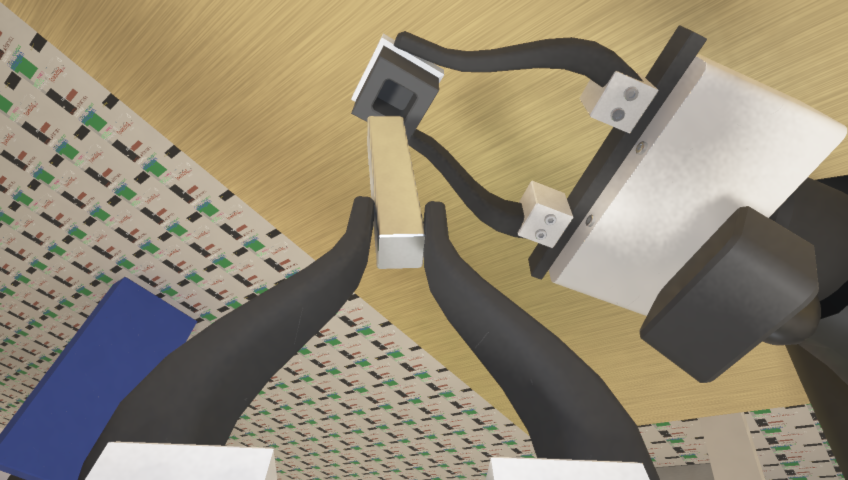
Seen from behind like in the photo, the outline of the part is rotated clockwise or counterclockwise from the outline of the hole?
counterclockwise
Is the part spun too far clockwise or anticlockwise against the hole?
anticlockwise
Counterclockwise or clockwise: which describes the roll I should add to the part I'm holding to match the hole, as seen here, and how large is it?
Clockwise, 25°.
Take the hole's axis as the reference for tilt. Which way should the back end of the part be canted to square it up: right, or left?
It should be canted left.
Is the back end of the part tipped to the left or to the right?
right
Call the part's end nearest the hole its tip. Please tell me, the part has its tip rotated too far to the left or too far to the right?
Too far to the left.
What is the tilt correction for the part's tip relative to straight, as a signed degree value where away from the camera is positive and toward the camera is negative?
+6°
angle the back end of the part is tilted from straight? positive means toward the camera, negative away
-6°
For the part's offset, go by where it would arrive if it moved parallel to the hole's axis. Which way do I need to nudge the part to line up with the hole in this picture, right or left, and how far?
Right, 1.4 mm
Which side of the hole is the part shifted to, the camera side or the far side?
The far side, 1.5 mm.
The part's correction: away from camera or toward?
Toward the camera.
